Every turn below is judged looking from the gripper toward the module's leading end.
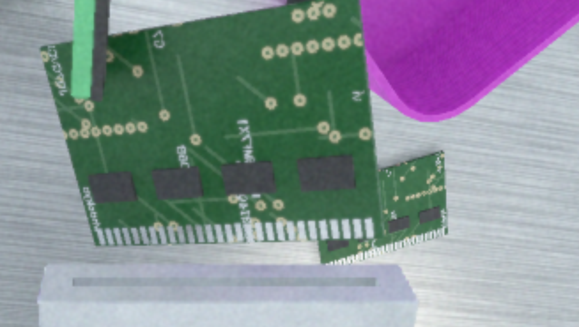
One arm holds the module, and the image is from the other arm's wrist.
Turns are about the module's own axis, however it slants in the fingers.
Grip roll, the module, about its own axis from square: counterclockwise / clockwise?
clockwise
